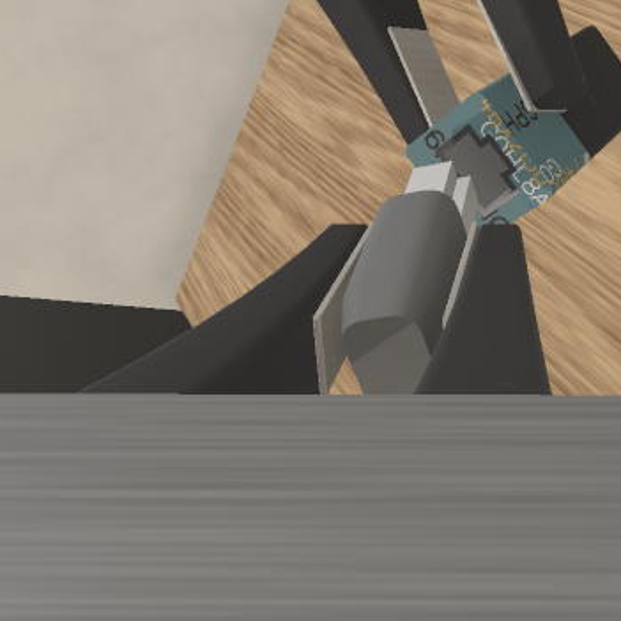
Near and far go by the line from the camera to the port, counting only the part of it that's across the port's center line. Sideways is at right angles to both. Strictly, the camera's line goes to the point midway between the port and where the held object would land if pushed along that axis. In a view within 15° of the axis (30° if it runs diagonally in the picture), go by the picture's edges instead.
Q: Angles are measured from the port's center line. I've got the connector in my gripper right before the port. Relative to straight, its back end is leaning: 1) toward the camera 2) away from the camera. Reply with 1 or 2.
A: 1

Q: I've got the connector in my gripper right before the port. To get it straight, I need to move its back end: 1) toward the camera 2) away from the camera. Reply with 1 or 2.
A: 2

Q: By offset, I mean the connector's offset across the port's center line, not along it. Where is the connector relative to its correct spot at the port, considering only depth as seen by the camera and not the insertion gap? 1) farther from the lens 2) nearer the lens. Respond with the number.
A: 1

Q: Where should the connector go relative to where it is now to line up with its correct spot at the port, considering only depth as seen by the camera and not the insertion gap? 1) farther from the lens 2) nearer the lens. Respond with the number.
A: 2

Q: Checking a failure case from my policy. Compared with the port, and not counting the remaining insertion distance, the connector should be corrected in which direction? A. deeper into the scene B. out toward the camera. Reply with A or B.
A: B

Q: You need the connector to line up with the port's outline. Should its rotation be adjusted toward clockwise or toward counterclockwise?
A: It should be adjusted toward counterclockwise.

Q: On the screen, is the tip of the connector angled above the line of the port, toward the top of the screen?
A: Yes

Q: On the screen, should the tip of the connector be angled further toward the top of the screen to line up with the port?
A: No

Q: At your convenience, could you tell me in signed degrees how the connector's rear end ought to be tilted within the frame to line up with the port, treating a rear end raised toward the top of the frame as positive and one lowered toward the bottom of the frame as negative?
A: +18°
